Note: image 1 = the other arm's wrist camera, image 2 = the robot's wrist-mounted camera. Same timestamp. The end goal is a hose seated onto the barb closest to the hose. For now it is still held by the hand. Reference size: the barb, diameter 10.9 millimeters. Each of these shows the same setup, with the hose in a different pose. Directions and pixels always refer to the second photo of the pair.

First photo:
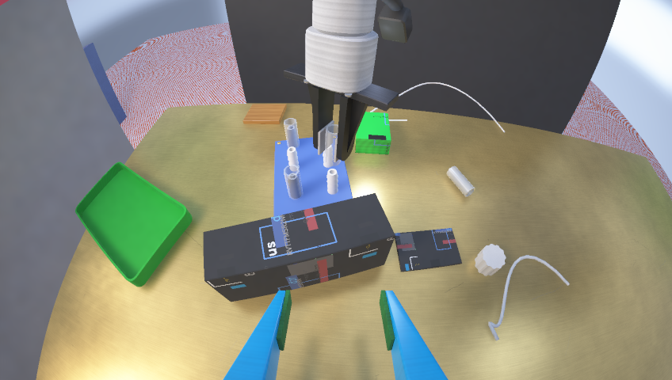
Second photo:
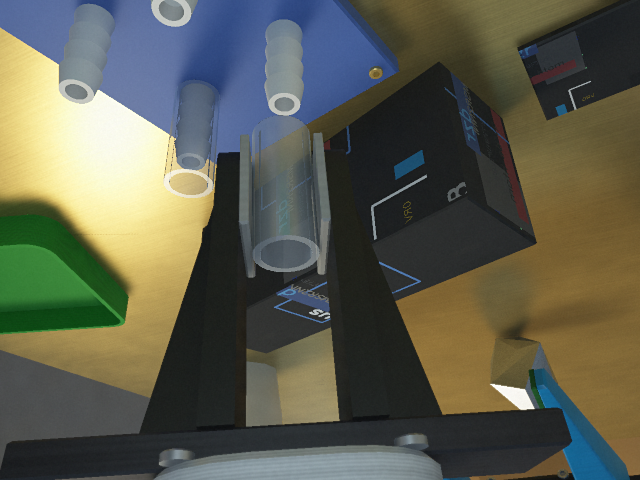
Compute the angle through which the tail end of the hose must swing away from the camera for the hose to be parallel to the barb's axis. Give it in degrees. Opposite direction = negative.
4
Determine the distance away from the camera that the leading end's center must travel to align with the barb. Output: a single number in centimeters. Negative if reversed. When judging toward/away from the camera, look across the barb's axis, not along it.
0.17
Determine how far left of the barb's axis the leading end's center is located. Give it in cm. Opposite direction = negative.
0.09
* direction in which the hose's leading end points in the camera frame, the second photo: [-0.07, -0.82, 0.57]
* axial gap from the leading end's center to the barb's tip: 1.25 cm

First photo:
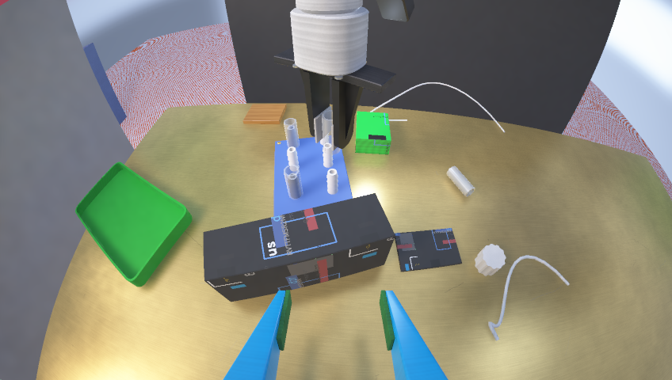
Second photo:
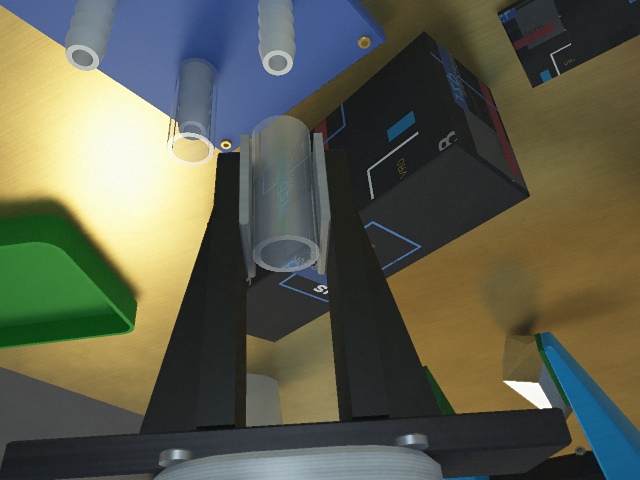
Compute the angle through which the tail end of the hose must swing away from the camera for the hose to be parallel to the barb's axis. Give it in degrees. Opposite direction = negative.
0
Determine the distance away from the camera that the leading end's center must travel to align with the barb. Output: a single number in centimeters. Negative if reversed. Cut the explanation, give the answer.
0.00
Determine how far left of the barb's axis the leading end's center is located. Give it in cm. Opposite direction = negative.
0.00
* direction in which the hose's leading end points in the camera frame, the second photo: [-0.07, -0.82, 0.57]
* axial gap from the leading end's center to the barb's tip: 2.91 cm

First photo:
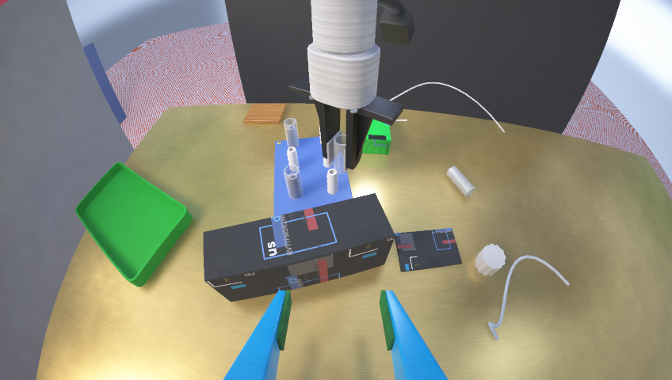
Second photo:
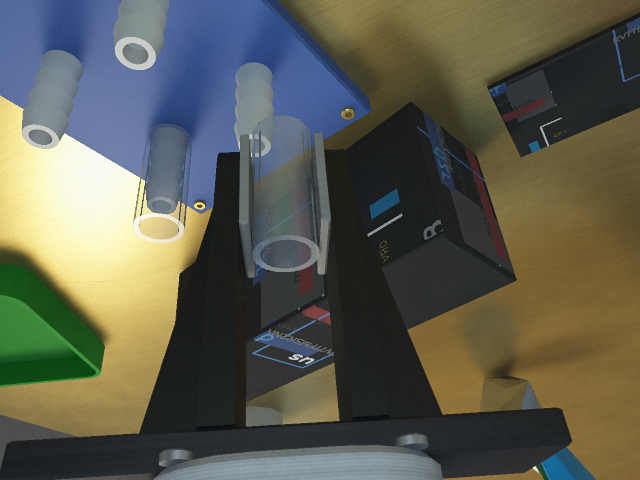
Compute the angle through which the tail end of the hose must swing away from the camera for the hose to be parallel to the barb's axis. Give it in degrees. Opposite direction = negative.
0
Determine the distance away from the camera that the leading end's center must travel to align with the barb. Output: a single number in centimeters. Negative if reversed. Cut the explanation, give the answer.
0.62
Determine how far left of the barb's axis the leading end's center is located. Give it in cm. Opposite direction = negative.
-0.68
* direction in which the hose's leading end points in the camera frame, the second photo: [-0.07, -0.82, 0.57]
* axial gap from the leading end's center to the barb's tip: 0.27 cm
